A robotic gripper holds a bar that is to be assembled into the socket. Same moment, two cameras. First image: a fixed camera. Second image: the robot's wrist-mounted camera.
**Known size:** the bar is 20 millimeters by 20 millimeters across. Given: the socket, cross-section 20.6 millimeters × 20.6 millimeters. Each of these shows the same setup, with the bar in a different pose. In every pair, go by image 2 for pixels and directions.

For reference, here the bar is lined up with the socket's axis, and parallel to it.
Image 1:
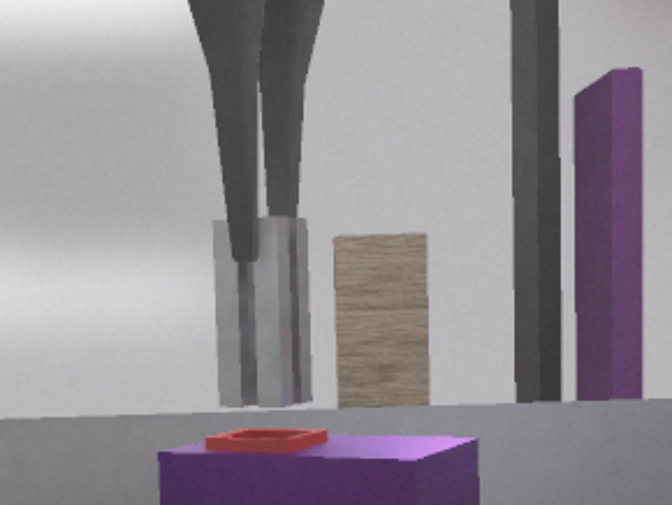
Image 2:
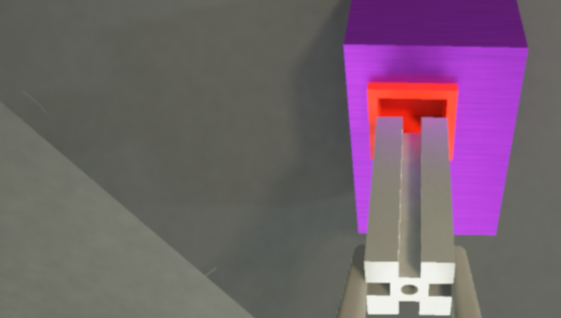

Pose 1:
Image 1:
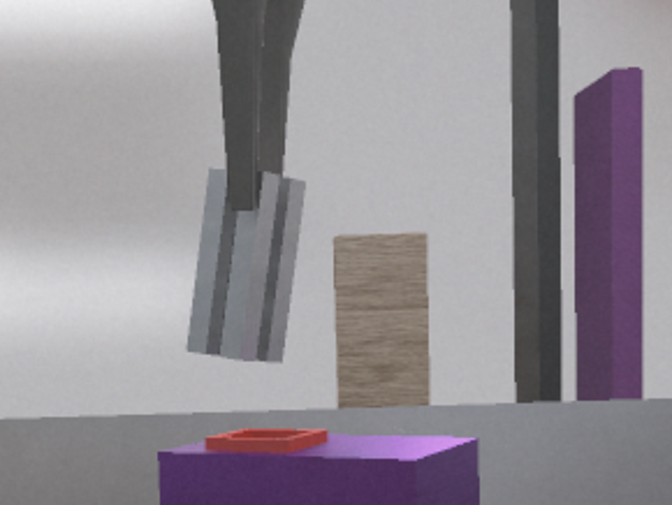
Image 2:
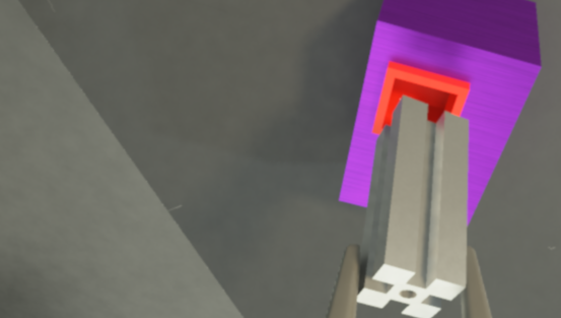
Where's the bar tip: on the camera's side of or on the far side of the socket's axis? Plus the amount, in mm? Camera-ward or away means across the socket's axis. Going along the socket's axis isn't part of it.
10 mm to the camera's side
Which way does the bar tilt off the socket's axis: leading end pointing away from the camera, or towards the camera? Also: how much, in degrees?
9° towards
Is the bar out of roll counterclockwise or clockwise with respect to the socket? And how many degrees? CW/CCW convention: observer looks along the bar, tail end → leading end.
11° clockwise
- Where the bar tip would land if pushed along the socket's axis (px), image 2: [428, 87]
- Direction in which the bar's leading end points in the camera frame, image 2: [0.07, -0.82, 0.57]

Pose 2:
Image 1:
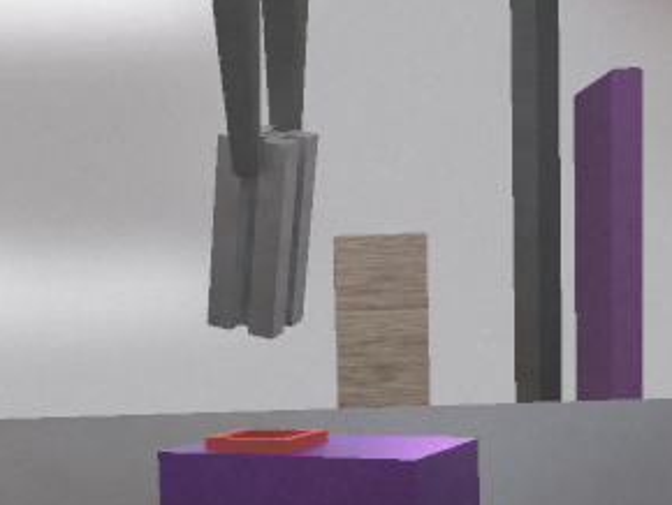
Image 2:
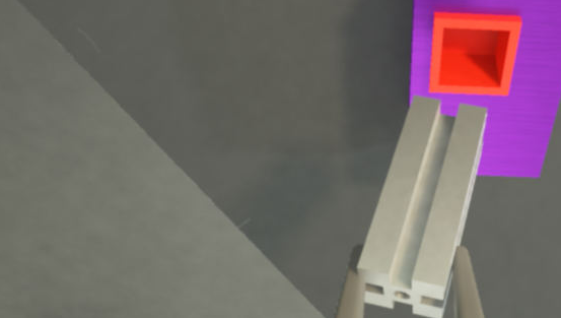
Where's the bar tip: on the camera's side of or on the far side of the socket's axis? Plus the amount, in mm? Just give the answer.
0 mm
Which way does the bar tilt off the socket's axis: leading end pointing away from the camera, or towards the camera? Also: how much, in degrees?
11° towards
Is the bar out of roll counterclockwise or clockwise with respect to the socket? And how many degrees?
2° counterclockwise
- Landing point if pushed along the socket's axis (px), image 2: [445, 62]
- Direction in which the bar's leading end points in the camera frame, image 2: [0.24, -0.84, 0.49]
